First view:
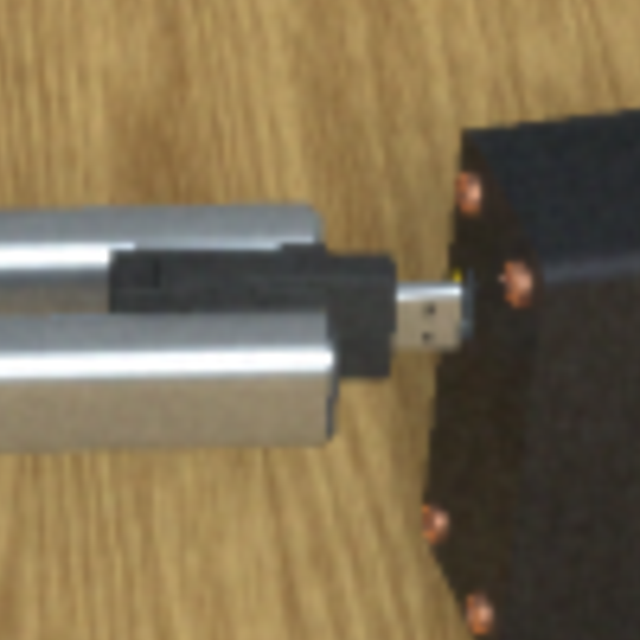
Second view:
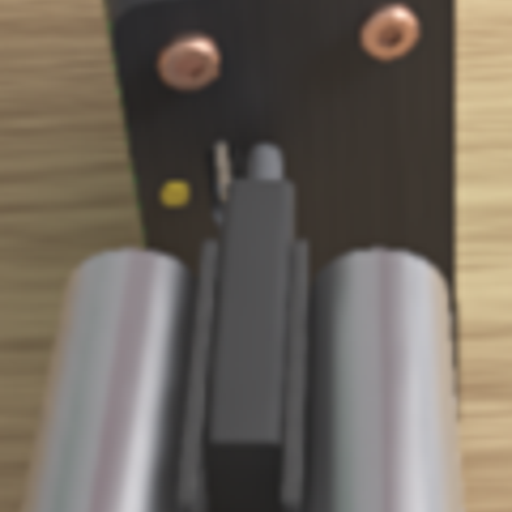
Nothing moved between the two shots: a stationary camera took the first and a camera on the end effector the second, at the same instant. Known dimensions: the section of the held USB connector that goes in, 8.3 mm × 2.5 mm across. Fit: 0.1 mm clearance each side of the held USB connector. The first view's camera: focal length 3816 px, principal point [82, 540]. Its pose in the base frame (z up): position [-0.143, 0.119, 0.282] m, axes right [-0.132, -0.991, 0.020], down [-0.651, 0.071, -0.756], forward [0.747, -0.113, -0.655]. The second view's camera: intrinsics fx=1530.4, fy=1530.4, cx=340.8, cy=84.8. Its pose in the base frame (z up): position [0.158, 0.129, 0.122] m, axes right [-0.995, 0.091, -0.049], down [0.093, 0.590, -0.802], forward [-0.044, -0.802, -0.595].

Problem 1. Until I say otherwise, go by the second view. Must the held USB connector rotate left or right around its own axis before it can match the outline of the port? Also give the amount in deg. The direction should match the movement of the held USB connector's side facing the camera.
left, 3°
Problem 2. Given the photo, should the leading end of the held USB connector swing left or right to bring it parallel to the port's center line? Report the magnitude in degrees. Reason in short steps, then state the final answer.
Leading end at [265, 183]
30 mm back along its center line: [247, 494]
If it were straight, that would be at [338, 478]
The difference has a component of 92.9 px left
At about 15.72 px/mm, that's 92.9 / 15.72 = 5.9 mm
Its rear end leans asin(5.9 / 30) = 11° that way, so its leading end points right
=> left, 11°
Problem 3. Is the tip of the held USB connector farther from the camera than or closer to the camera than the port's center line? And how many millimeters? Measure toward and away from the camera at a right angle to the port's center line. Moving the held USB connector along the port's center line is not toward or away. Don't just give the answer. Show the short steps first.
The second view: leading end at [265, 183], port at [226, 184]
The first view: leading end at [460, 315], port at [468, 303]
Let g be the gap along the axis, d the offset away from the second view's camera, and s the offset to the right in the second view
s ≈ 3.1 mm
In the second view it looks 0.6 mm out along the axis: 0.64 g + 0.77 d - 0.01 s = 0.6
In the first view it looks 1.0 mm out along the axis: 0.96 g + 0.16 d - 0.25 s = 1.0
Solving: g = 2.0 mm, d = -0.8 mm
=> closer, 0.8 mm
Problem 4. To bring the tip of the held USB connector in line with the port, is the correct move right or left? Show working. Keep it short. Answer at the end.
Leading end at [265, 183], port at [226, 184]
Gap along the axis ≈ 2.0 mm
Pushed straight in, it lands at [261, 168]
Its miss has a component of 38.4 px right
Scale that way ≈ 12.46 px/mm
Offset = 38.4 / 12.46 = 3.1 mm
=> left
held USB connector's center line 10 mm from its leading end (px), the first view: [362, 317]
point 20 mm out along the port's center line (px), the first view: [282, 328]
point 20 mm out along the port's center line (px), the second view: [264, 363]
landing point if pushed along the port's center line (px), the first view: [478, 312]
